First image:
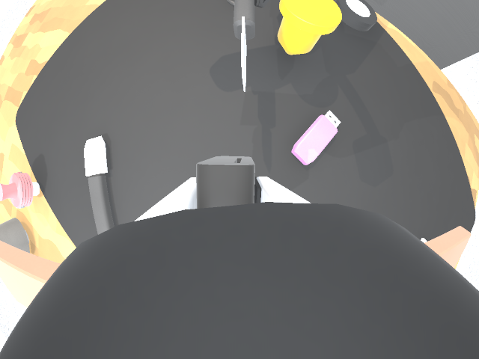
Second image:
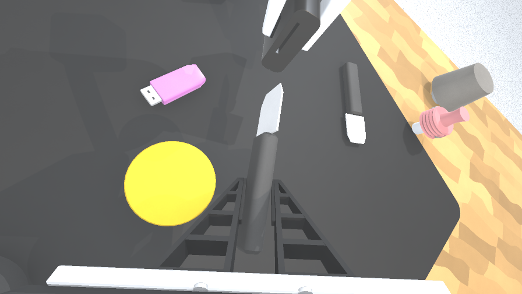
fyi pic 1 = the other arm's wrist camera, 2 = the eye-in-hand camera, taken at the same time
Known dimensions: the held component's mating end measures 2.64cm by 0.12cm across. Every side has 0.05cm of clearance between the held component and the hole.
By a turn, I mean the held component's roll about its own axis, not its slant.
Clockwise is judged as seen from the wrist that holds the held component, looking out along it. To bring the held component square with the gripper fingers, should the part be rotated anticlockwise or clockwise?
anticlockwise
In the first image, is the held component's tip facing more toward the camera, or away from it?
toward
